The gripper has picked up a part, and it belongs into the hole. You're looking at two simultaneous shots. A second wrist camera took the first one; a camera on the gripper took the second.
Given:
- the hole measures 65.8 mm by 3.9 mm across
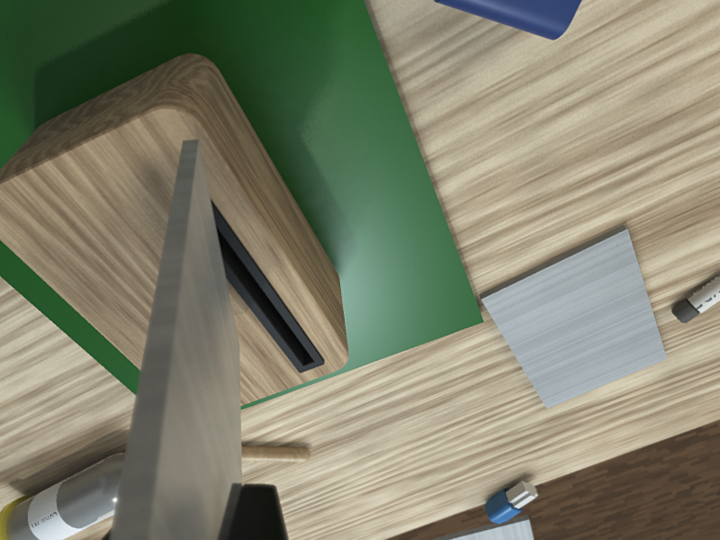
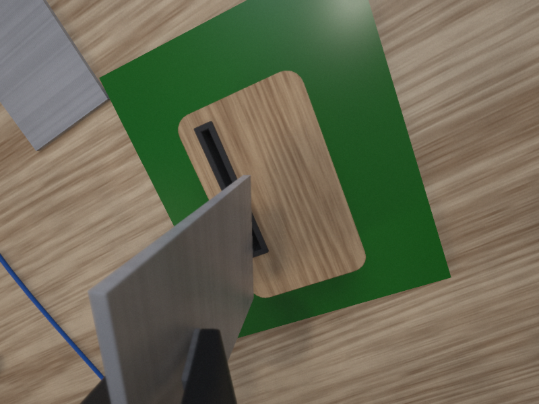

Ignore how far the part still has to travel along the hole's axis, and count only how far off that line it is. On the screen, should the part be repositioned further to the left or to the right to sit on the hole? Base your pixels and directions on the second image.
It should be repositioned further to the left.

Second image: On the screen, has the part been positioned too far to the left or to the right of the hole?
It has been positioned too far to the right.

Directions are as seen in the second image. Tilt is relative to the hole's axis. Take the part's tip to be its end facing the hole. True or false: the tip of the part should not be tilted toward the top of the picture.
True

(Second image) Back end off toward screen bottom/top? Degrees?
Toward screen bottom, 1.6°

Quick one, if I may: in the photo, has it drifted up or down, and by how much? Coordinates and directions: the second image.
Down, 22 mm

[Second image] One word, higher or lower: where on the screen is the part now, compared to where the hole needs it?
lower

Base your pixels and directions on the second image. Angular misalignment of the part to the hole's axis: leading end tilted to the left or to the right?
Right

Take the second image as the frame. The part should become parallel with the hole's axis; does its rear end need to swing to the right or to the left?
Right

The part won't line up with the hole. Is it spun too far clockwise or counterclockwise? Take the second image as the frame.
It's spun 22.4° too far clockwise.

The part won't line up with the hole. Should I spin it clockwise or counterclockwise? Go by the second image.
Spin it 22.4° counterclockwise.

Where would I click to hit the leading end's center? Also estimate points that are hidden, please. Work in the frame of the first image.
x=215, y=257

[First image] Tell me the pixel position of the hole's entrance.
x=260, y=298

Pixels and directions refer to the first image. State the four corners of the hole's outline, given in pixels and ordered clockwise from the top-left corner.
x=192, y=218, x=205, y=212, x=313, y=361, x=303, y=365

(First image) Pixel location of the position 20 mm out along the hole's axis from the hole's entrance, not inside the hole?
x=257, y=347

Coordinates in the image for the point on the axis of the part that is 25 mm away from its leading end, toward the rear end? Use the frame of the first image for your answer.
x=212, y=319

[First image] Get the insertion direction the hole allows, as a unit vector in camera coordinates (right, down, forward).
[-0.11, -0.61, 0.78]

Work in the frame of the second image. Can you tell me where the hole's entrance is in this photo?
x=232, y=193

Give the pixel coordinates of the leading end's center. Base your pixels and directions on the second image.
x=248, y=240

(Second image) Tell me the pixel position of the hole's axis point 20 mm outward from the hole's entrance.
x=222, y=203

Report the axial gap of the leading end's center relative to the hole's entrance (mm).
7 mm

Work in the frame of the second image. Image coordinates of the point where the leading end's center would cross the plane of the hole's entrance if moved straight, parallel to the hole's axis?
x=251, y=234

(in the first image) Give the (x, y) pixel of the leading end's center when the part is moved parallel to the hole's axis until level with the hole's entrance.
x=218, y=241
